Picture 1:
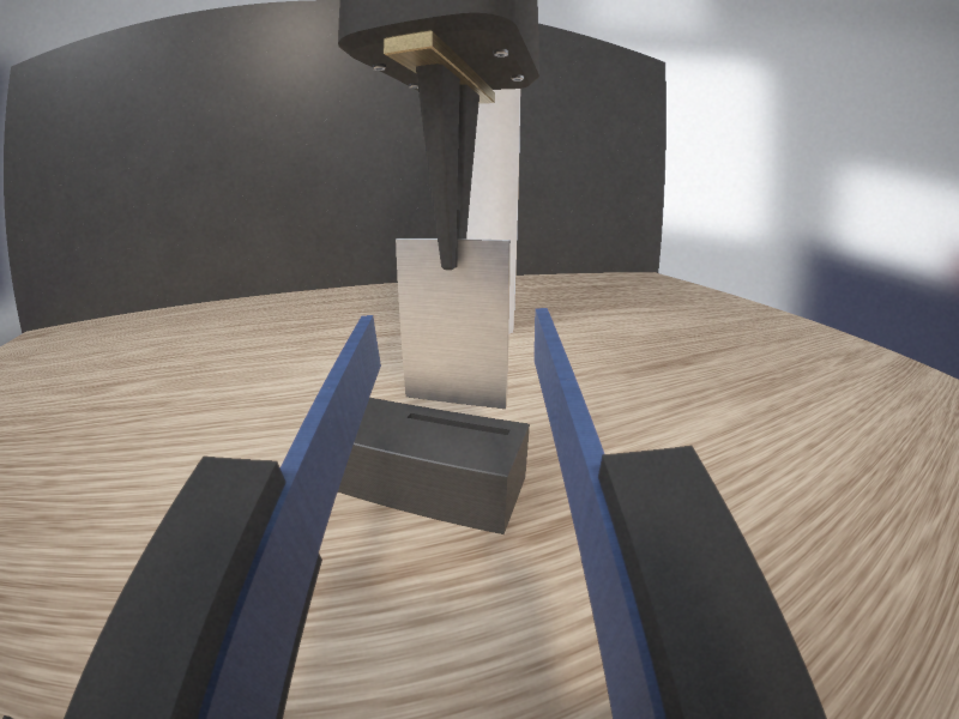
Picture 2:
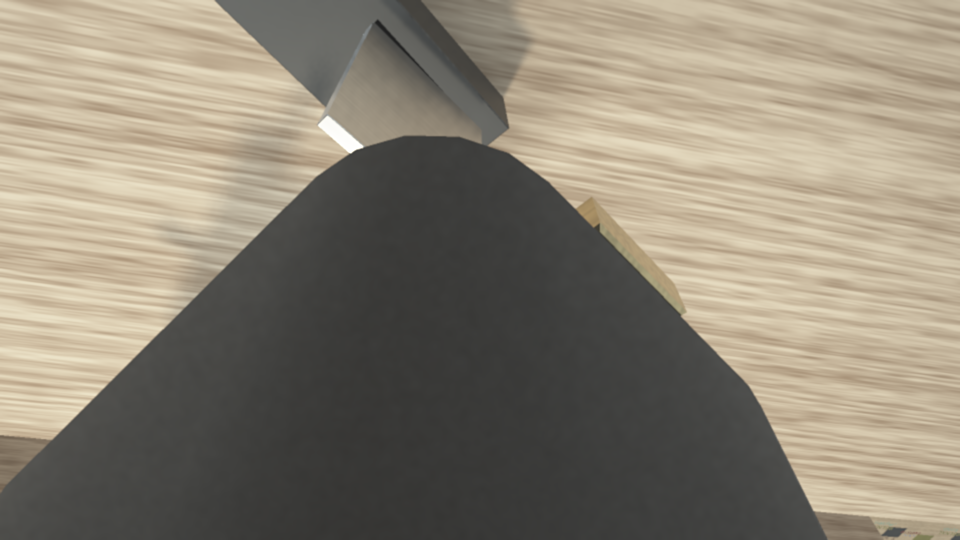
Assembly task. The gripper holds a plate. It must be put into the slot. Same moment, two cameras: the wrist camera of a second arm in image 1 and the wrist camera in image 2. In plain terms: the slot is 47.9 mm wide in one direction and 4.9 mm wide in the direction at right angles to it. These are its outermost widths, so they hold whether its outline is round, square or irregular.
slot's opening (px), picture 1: (457, 423)
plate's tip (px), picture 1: (455, 401)
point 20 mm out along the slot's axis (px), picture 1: (456, 383)
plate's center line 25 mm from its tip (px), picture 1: (453, 349)
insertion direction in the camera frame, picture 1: [-0.01, 0.94, 0.34]
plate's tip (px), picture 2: (426, 81)
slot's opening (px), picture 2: (425, 82)
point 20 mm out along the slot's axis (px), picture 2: (422, 103)
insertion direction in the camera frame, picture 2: [-0.04, -0.58, 0.81]
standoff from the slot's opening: 9.6 mm
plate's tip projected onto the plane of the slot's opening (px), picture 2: (427, 72)
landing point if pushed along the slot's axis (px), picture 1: (455, 420)
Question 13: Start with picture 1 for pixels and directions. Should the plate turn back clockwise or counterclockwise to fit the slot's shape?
clockwise
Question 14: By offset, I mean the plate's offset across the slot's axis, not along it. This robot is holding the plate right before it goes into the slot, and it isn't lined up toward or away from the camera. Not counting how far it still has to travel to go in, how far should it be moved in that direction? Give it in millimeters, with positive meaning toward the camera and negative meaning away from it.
+3.3 mm
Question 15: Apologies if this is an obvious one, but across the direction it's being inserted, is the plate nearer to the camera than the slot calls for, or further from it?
further
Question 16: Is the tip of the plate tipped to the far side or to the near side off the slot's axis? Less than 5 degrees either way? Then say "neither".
neither
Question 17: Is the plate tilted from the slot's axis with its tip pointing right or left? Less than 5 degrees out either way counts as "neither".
neither
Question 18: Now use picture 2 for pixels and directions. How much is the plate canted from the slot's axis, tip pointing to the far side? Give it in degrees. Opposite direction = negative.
-0.9
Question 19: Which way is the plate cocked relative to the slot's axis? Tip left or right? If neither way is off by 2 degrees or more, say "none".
none
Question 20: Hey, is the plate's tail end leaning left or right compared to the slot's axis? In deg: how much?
1.4 degrees left
